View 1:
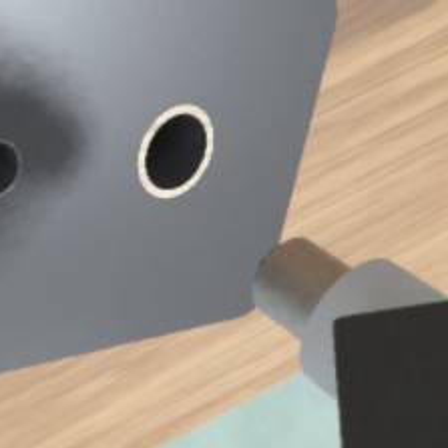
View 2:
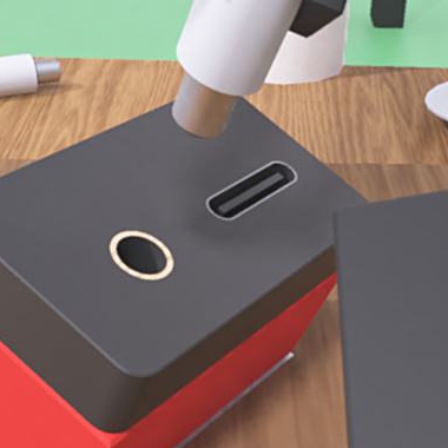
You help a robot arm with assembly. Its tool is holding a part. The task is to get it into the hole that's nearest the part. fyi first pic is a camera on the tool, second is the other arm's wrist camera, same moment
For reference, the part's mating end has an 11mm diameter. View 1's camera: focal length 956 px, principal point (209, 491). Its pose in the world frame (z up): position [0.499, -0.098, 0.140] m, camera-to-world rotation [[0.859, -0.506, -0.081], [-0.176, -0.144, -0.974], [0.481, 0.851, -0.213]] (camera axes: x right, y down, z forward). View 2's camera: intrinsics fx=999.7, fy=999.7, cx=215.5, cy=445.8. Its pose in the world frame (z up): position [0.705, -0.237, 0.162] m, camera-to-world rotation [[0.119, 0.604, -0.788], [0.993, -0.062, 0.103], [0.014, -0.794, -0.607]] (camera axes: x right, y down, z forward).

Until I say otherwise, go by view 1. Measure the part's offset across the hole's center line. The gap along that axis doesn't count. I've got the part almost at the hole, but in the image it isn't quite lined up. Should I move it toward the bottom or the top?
top
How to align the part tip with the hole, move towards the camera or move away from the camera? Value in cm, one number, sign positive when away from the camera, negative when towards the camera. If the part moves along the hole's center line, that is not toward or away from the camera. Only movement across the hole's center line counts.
+0.36
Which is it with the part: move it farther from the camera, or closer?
Move it farther from the camera, 3.6 mm.
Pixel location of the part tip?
(276, 270)
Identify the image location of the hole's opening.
(176, 152)
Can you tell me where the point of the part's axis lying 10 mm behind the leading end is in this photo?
(329, 307)
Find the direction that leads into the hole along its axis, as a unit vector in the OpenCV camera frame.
[-0.62, -0.58, 0.53]
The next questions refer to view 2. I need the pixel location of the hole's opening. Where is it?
(141, 255)
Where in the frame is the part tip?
(195, 125)
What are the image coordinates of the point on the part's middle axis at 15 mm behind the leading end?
(222, 60)
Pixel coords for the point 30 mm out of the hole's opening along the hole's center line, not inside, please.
(189, 145)
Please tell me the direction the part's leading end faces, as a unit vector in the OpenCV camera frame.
[-0.35, 0.57, 0.74]
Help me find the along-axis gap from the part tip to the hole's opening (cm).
3.02
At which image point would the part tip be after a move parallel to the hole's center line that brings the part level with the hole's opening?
(147, 235)
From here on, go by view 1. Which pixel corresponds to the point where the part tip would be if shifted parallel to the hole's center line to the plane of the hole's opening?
(141, 177)
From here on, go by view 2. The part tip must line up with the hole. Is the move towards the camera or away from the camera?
towards
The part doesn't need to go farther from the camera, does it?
No, it doesn't.
